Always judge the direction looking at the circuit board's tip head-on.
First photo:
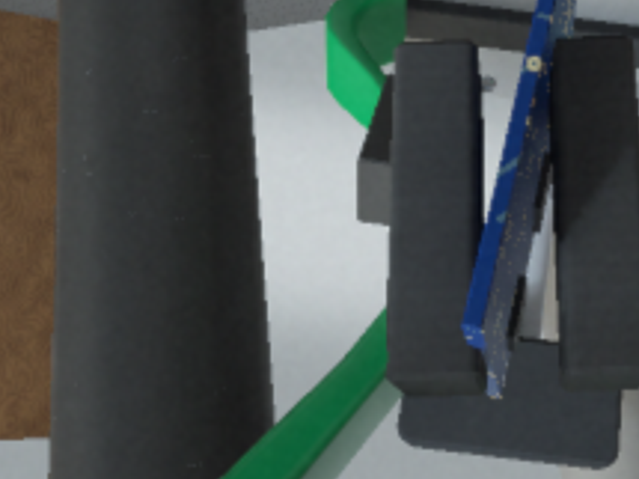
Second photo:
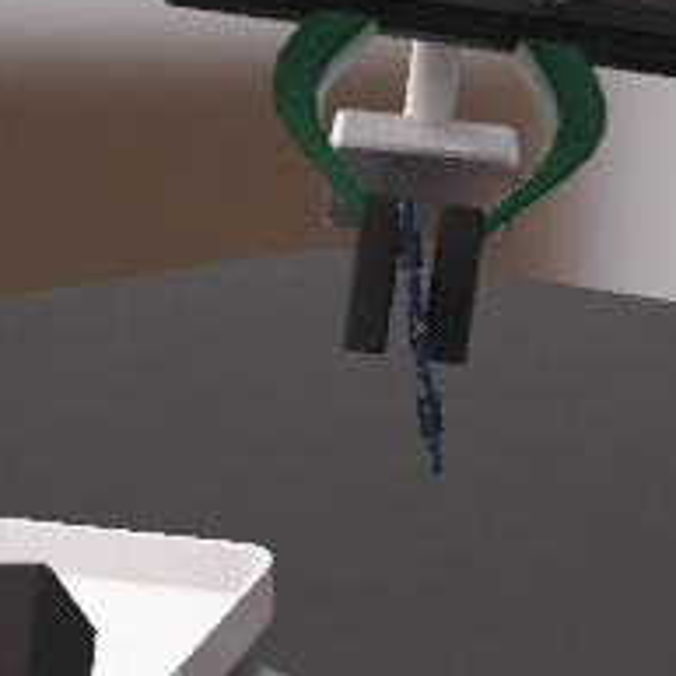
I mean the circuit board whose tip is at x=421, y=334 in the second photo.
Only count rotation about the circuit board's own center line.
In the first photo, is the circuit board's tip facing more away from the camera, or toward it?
Away
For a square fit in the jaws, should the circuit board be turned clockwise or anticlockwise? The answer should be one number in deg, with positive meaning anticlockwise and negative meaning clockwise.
-15
